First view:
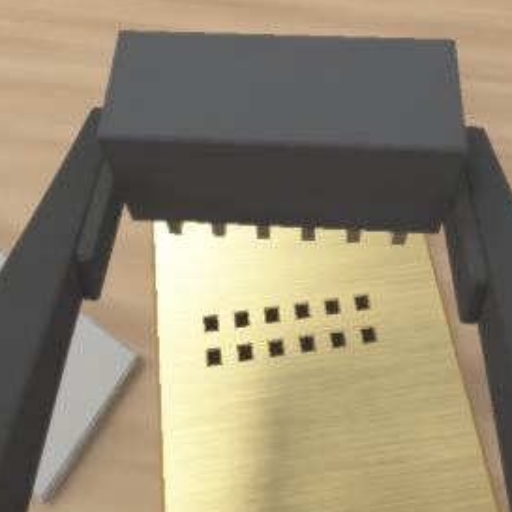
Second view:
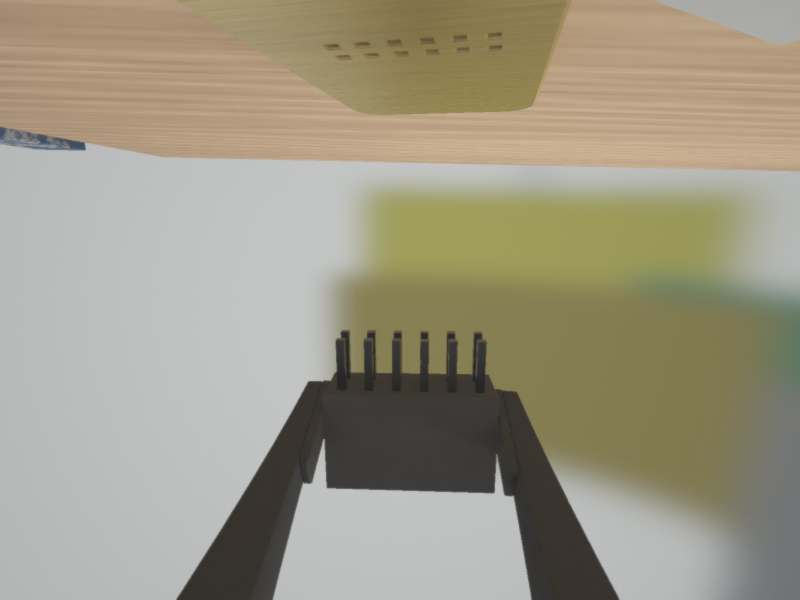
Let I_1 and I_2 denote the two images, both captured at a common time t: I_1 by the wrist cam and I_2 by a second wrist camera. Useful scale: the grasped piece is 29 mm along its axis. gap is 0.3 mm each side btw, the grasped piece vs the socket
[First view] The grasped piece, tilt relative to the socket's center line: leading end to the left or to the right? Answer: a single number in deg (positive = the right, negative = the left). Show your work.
Leading end at (286, 211)
20 mm back along its center line: (283, 131)
If it were straight, that would be at (288, 128)
The difference has a component of 4.9 px to the left
At about 10.26 px/mm, that's 4.9 / 10.26 = 0.5 mm
Its back end leans asin(0.5 / 20) = 1° that way, so its leading end points to the right
Final answer: 1
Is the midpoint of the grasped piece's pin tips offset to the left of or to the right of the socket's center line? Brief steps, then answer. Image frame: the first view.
Leading end at (286, 211), socket at (289, 328)
Gap along the axis ≈ 48.1 mm
Pushed straight in, it lands at (284, 330)
Its miss has a component of 5.5 px to the left
Scale that way ≈ 6.11 px/mm
Offset = 5.5 / 6.11 = 0.9 mm
Final answer: left
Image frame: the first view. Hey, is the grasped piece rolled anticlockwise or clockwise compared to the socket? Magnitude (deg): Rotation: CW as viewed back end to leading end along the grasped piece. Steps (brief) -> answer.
Across its leading end, its midline runs from (173, 206) to (402, 216)
Matched to the socket, that would run from (172, 227) to (399, 195)
So it's rolled about 11° clockwise
Final answer: clockwise, 11°
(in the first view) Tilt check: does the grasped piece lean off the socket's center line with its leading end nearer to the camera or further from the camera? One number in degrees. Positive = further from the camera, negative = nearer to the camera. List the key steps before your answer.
If it were straight, the grasped piece would be seen about 22° from end-on
It's seen about 22° from end-on
Its back end leans 22 - 22 = 0°
Final answer: 0
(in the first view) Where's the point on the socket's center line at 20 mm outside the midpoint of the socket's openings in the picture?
(291, 288)
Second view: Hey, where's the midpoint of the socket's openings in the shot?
(413, 47)
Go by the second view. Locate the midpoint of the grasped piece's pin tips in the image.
(410, 335)
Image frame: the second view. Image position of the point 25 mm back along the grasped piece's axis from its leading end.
(410, 456)
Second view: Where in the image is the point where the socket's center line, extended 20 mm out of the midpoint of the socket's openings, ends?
(410, 178)
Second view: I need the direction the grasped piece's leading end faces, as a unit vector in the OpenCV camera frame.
[0.00, -0.98, -0.21]
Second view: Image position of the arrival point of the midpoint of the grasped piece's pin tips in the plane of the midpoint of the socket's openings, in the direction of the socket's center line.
(418, 47)
